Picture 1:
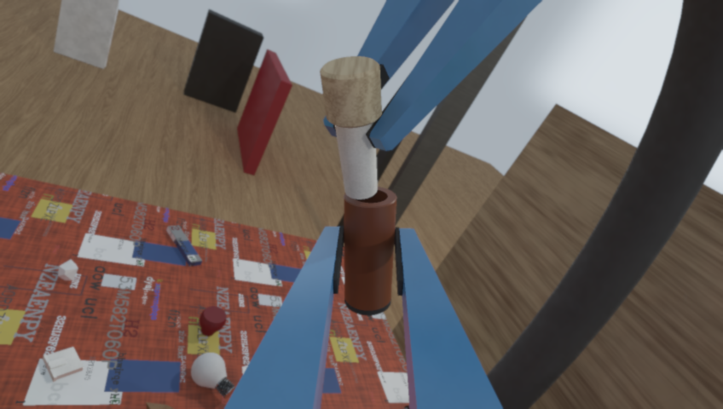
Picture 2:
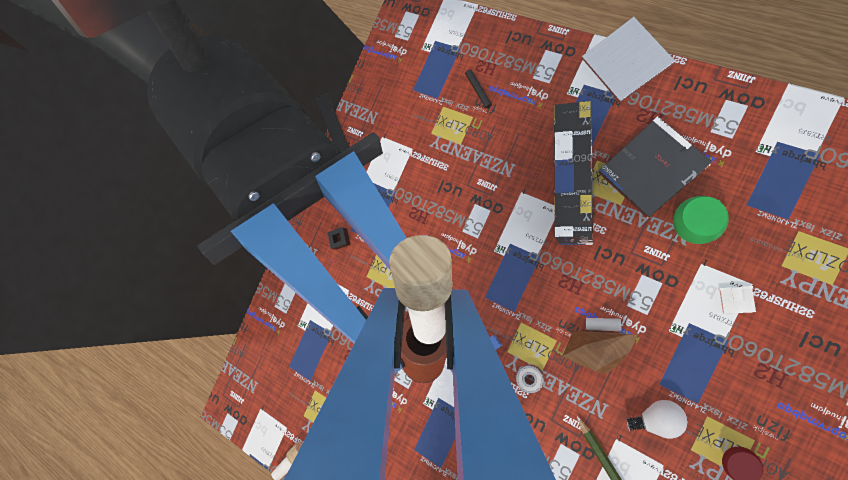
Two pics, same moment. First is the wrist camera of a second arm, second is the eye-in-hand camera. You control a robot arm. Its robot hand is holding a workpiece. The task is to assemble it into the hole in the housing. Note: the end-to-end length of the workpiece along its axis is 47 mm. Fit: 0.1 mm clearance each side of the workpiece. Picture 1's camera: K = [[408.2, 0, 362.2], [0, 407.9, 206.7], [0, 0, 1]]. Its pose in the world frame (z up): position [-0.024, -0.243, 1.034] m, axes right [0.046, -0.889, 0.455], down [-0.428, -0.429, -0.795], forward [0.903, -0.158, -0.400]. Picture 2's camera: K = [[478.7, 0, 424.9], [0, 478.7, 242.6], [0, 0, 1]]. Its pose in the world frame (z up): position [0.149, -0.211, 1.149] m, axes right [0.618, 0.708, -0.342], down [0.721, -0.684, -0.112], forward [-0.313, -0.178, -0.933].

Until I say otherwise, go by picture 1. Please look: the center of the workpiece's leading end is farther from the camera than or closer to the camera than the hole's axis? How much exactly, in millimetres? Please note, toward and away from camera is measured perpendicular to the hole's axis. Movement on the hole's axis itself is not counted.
0.8 mm closer

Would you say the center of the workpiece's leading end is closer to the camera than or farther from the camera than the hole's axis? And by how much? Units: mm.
0.8 mm closer
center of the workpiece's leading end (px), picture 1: (361, 189)
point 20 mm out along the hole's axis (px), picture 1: (371, 144)
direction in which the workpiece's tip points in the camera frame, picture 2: [0.07, 0.59, 0.80]

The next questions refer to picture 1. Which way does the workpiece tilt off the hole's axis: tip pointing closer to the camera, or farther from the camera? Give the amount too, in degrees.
13 deg farther

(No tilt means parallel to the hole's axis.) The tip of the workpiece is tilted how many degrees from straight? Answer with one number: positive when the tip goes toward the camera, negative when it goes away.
-13°
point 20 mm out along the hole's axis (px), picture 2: (423, 324)
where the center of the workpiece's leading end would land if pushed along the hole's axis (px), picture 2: (429, 330)
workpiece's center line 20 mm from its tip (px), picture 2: (426, 302)
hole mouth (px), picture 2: (423, 338)
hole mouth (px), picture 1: (370, 195)
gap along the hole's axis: 2.8 mm
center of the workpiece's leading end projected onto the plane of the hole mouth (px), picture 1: (361, 196)
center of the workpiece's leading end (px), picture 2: (429, 328)

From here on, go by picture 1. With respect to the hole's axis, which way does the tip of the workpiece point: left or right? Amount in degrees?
5 deg right

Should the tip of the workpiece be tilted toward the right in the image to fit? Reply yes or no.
no
